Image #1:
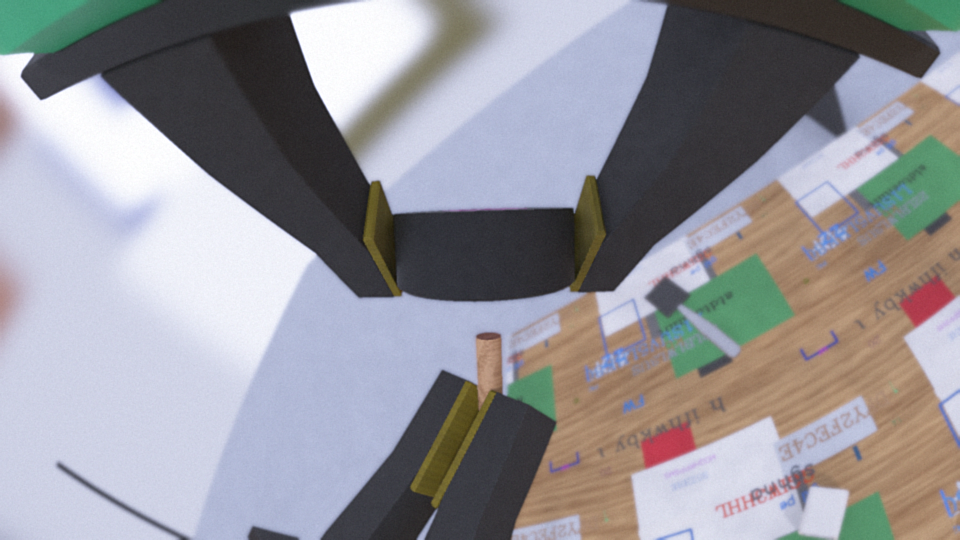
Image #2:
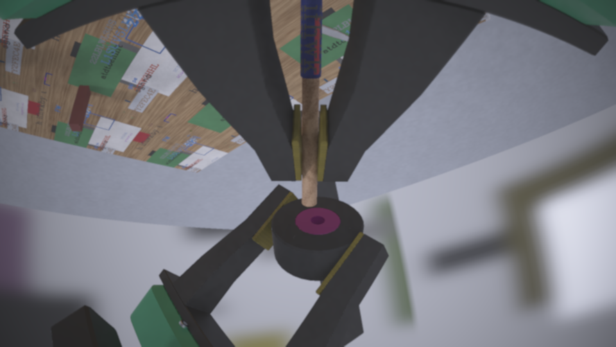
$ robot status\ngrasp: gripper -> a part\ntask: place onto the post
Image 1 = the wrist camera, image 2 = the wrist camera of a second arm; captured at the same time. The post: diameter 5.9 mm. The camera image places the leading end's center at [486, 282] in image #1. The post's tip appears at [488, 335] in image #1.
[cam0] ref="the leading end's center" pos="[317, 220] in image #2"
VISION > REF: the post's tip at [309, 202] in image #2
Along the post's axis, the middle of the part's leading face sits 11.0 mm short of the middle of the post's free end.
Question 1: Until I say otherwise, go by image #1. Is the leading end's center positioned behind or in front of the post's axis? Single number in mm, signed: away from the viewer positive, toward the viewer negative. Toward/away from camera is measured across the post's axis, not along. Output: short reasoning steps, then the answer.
Image #1: leading end at [486, 282], post at [488, 335]
Image #2: leading end at [317, 220], post at [309, 202]
Let g be the gap along the axis, d the offset away from image #1's camera, and s the offset to the right in image #1
s ≈ -0.1 mm
In image #1 it looks 12.1 mm out along the axis: 0.95 g + 0.32 d = 12.1
In image #2 it looks 3.7 mm across the axis (right is positive): 0.72 d - 0.69 s = 3.7
Solving: g = 11.0 mm, d = 5.0 mm
=> +5.0
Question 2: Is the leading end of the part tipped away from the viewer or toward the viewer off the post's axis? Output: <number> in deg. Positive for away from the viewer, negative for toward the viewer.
-1
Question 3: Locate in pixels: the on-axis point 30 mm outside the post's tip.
[483, 199]
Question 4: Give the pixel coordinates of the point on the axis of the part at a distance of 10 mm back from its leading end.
[484, 239]
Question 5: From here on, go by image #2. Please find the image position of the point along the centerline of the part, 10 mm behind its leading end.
[317, 237]
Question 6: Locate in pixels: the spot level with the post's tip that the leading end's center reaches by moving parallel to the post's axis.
[318, 198]
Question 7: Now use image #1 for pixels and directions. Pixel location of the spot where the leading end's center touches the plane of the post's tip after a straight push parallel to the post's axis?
[487, 329]
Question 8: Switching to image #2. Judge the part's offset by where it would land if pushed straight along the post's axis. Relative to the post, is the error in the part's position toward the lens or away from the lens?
Away from the lens
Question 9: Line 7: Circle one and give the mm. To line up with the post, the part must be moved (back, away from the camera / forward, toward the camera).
Forward, toward the camera, 3.5 mm
